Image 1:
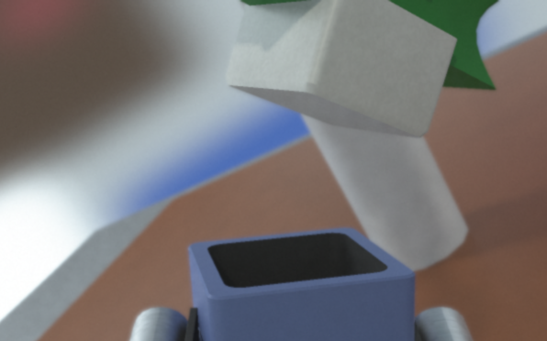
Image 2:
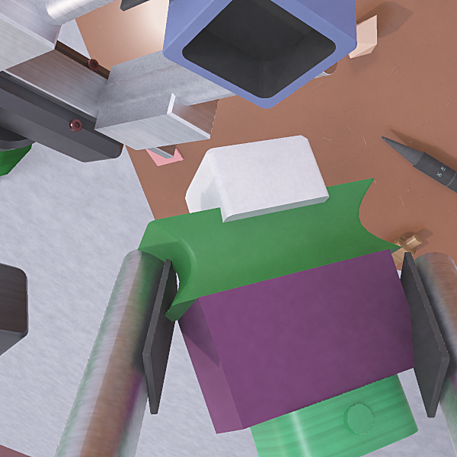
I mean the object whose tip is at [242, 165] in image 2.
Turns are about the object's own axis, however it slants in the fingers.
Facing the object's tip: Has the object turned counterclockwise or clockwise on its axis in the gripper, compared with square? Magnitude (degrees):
Counterclockwise, 19.1 degrees
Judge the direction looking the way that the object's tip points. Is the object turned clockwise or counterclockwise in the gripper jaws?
Clockwise
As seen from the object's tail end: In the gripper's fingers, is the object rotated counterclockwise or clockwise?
Clockwise
